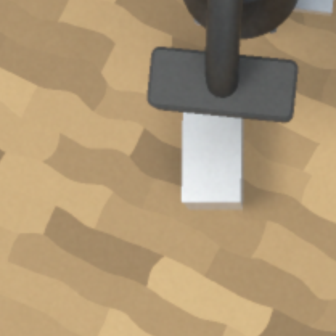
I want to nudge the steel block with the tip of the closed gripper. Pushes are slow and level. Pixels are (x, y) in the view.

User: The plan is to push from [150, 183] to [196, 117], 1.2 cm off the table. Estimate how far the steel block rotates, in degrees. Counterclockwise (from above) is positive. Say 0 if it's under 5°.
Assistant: -16
